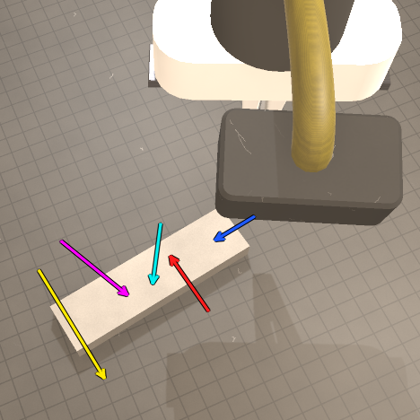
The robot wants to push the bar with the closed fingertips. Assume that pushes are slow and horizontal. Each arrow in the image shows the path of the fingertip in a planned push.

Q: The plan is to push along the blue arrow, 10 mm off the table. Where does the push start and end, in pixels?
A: From (253, 216) to (215, 239)

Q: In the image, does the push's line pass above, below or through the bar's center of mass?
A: Through it

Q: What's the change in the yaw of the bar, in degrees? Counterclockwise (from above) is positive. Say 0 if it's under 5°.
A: 0
